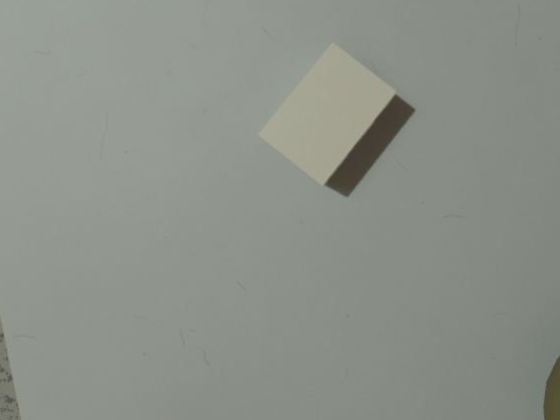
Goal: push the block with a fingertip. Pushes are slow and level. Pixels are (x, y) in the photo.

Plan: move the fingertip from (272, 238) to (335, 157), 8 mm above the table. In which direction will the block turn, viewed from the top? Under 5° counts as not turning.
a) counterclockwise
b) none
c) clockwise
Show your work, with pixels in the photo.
In the photo, it goes mostly up.
The center of mass is at (328, 116).
The push's line passes right of the center of mass.
Pushing up, right of the center of mass, turns it counterclockwise.
Answer: a
